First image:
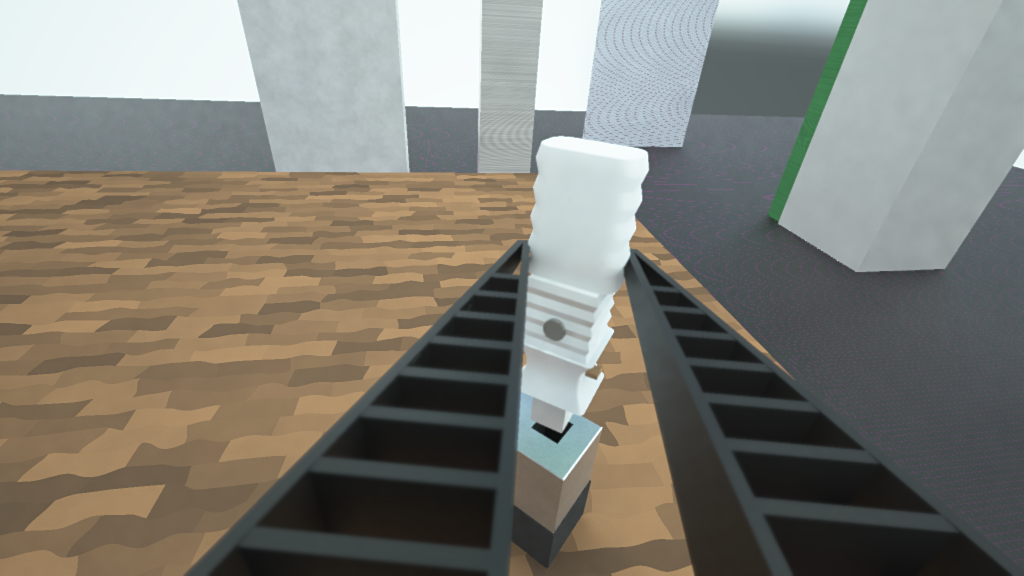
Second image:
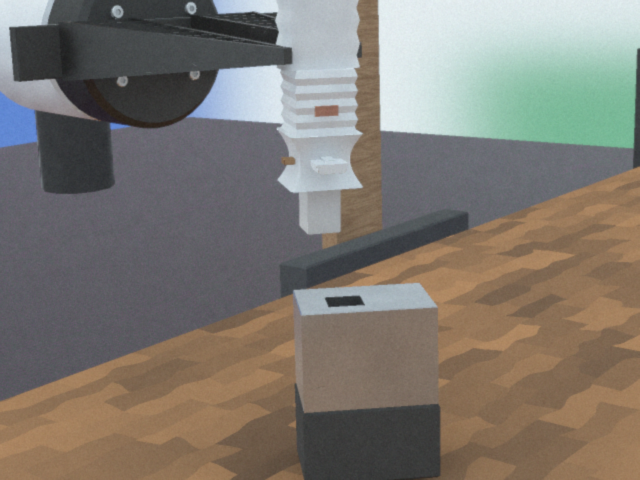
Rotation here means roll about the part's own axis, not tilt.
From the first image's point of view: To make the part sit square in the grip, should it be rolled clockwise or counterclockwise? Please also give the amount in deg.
24° counterclockwise
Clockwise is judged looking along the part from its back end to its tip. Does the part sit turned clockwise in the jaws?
yes
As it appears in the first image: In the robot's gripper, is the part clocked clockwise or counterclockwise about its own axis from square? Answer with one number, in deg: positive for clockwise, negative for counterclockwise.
24
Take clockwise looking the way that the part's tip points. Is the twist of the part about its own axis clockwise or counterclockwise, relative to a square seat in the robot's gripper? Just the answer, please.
clockwise
